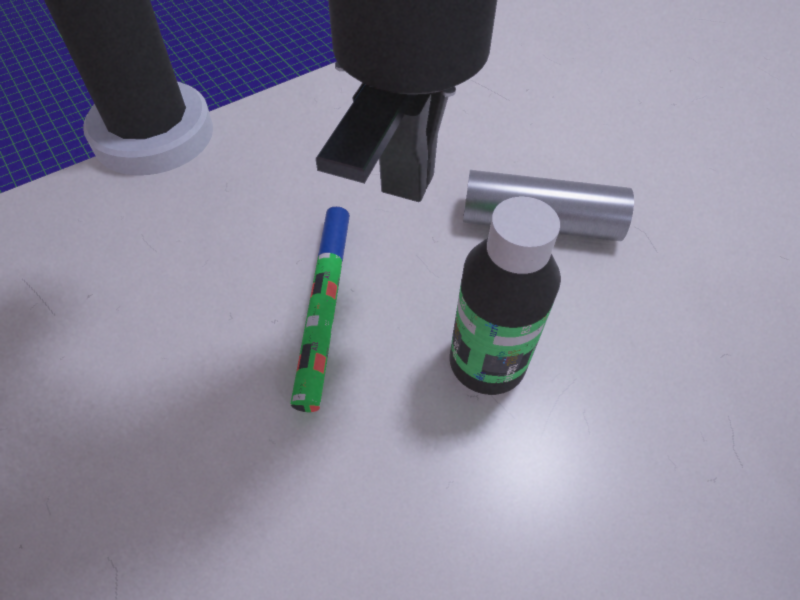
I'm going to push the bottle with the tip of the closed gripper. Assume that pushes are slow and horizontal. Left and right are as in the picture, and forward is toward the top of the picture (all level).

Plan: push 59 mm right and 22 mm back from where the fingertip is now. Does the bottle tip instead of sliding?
Yes.
